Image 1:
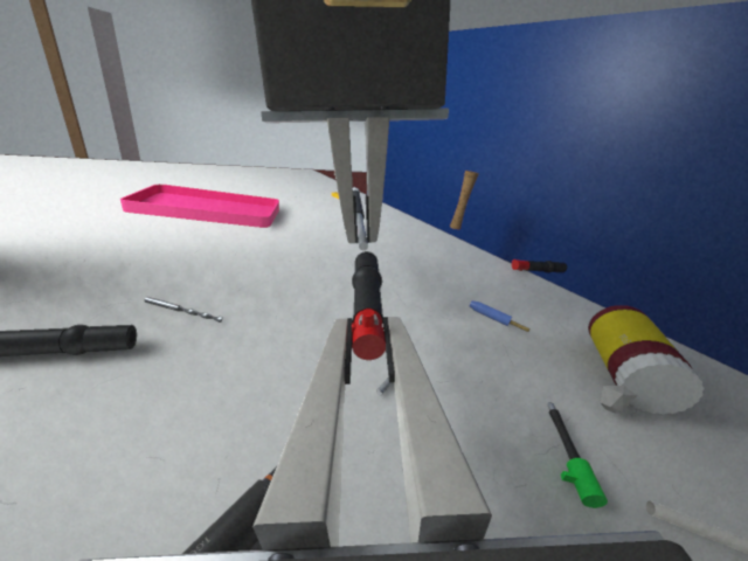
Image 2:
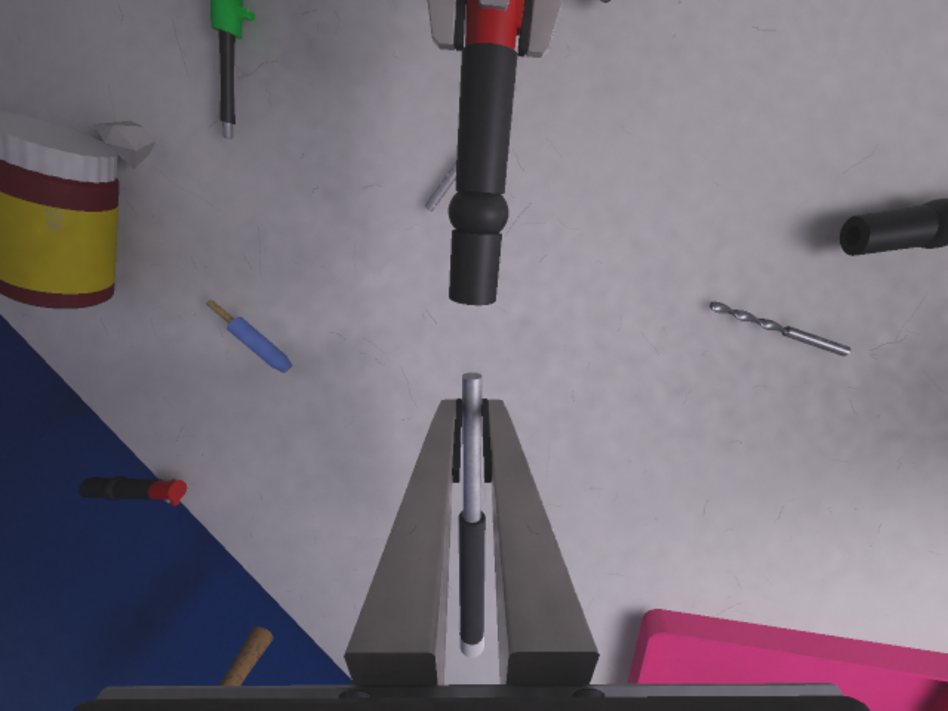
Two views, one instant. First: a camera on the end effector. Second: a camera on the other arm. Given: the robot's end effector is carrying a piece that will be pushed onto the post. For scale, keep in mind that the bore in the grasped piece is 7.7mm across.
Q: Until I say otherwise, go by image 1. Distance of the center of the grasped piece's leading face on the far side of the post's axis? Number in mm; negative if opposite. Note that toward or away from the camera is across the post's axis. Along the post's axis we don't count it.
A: -2.4
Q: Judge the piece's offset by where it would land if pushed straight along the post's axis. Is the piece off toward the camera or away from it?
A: toward
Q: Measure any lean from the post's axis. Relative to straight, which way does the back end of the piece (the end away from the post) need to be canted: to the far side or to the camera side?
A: Far side
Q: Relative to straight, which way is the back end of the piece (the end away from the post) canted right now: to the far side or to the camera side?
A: Camera side
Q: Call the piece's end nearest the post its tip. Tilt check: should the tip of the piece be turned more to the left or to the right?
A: left
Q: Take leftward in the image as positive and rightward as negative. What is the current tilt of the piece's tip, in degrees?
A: -3°
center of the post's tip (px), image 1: (363, 246)
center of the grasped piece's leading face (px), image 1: (366, 261)
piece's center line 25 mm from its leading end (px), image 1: (367, 280)
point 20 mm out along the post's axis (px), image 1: (365, 259)
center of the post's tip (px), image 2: (471, 376)
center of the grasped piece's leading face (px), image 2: (472, 299)
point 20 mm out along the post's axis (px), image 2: (471, 321)
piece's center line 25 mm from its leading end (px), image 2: (478, 217)
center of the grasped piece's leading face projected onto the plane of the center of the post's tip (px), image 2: (472, 378)
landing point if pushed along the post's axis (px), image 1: (363, 243)
